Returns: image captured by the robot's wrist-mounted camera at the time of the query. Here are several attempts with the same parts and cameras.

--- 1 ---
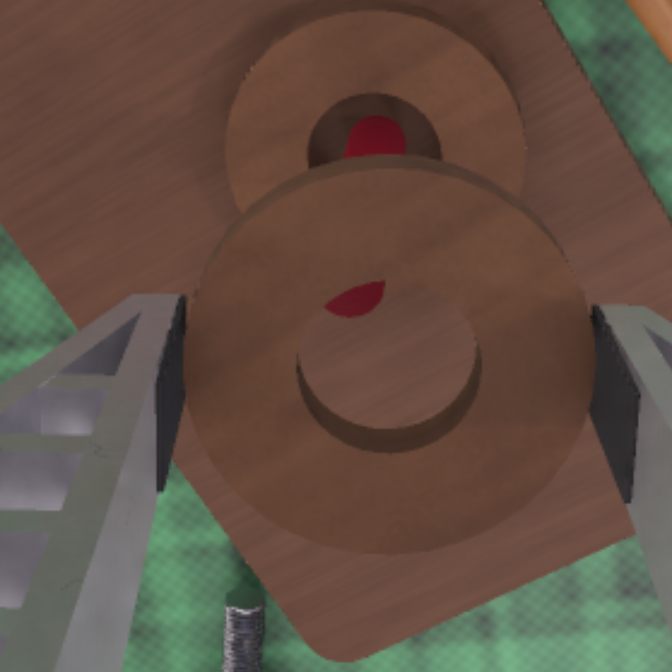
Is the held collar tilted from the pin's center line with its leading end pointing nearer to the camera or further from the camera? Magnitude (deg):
further, 6°
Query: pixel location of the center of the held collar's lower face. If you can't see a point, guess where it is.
(387, 346)
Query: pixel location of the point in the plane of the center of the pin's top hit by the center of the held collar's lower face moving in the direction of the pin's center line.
(394, 289)
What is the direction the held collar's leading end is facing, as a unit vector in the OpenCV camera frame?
[0.00, -0.27, 0.96]

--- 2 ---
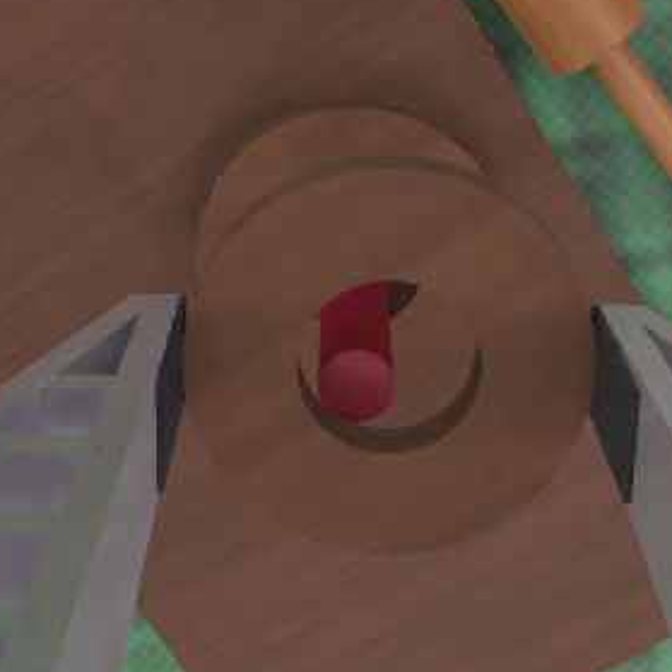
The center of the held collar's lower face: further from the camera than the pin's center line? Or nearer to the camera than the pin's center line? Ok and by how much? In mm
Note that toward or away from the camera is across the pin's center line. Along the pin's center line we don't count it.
nearer, 3.9 mm
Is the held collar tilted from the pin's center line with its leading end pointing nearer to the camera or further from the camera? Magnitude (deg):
0°
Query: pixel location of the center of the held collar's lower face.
(387, 346)
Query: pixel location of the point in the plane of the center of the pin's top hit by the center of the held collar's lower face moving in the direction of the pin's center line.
(387, 345)
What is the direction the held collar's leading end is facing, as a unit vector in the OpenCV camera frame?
[0.00, -0.27, 0.96]

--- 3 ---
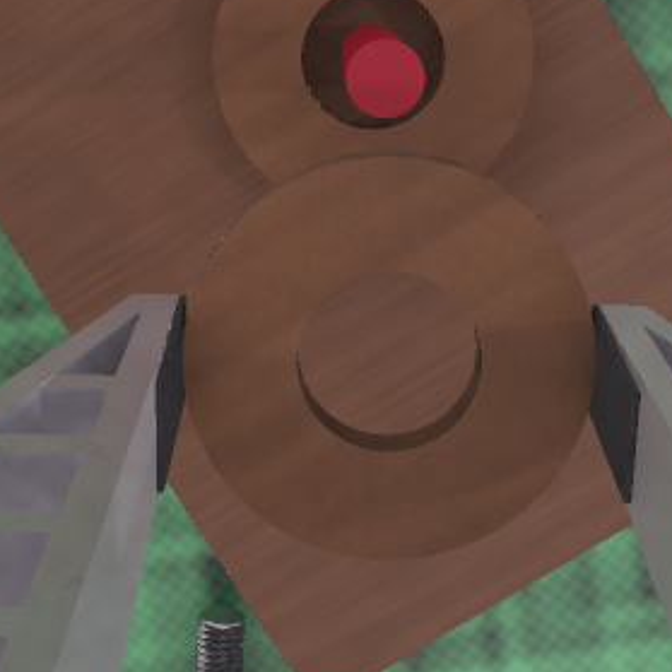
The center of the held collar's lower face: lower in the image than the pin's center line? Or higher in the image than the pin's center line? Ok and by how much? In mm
lower, 24.6 mm
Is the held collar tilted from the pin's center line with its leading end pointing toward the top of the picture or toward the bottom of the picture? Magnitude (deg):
0°
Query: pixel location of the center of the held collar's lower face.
(387, 348)
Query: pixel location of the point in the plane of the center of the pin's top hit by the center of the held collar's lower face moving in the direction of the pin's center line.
(386, 345)
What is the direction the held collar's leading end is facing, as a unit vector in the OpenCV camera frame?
[0.00, -0.14, 0.99]

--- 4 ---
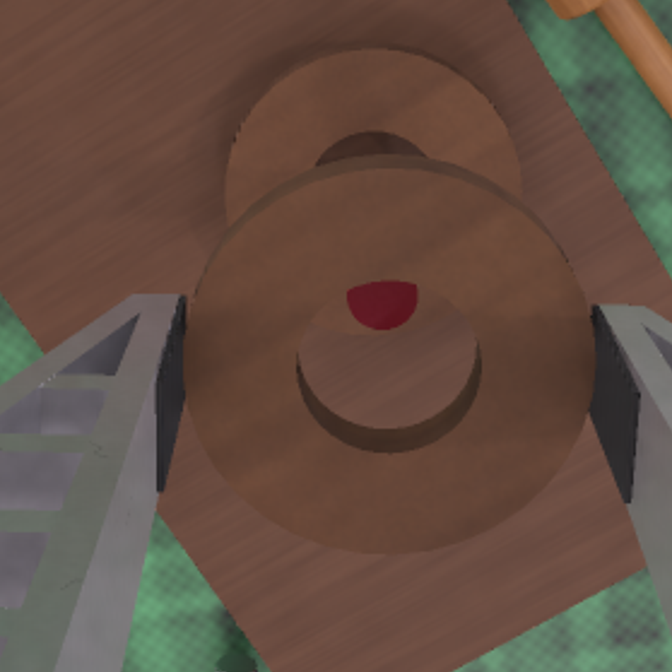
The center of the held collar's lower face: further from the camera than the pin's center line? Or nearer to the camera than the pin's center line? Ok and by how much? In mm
0.0 mm
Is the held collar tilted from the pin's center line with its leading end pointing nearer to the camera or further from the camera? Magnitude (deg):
0°
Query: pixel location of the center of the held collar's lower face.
(387, 346)
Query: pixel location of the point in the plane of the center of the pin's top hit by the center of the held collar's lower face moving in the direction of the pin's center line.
(382, 296)
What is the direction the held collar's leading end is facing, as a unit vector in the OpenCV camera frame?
[0.00, -0.27, 0.96]
